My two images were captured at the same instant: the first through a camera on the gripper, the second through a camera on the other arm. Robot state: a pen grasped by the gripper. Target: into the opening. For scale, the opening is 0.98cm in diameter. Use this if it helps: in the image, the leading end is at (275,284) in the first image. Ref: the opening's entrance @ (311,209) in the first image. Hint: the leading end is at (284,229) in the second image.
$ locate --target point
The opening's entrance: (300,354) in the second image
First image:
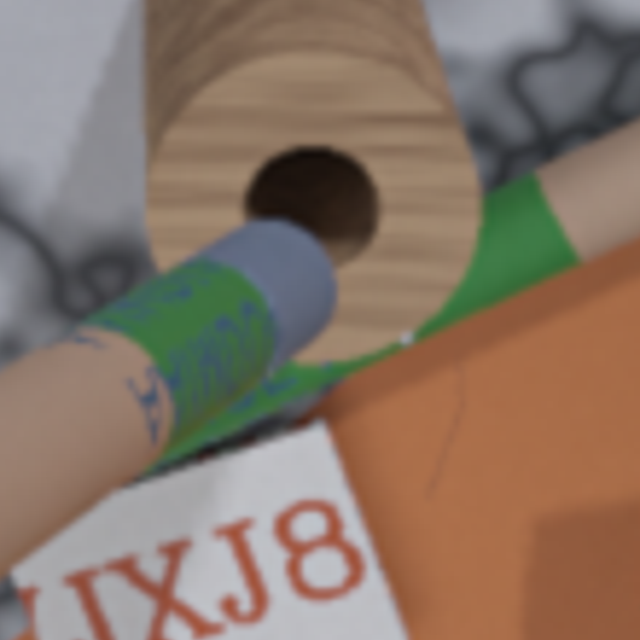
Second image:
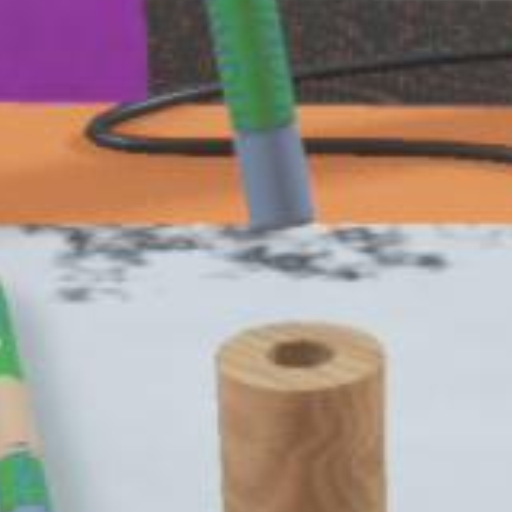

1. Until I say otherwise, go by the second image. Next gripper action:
Swing the pen's tail end 9° right and 20° toward the camera, pivoting on its leading end. Move the pen 1.8 mm right and 3.0 mm toward the camera. Then slide it straight in.
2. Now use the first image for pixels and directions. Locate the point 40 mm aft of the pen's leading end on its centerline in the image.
(55,433)
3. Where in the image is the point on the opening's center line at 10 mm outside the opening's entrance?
(319,258)
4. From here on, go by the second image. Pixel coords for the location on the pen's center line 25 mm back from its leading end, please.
(249,48)
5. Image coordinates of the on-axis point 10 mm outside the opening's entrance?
(298,287)
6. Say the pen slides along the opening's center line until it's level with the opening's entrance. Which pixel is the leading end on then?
(287,345)
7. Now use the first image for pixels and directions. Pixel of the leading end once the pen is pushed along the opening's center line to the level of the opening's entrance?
(264,197)
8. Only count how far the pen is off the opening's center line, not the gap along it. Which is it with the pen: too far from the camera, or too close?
Too close to the camera, 1.4 mm.
